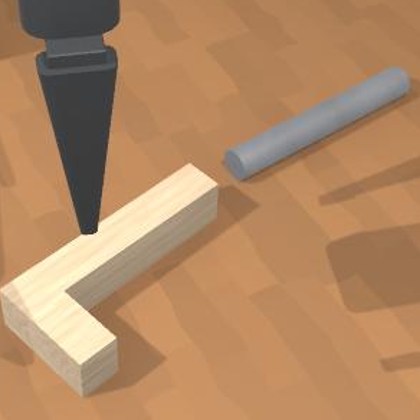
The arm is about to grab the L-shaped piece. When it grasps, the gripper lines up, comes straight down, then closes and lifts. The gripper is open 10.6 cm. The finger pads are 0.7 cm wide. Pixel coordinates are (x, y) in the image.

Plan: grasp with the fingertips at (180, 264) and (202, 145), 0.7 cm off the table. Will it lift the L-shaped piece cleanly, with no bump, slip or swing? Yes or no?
No
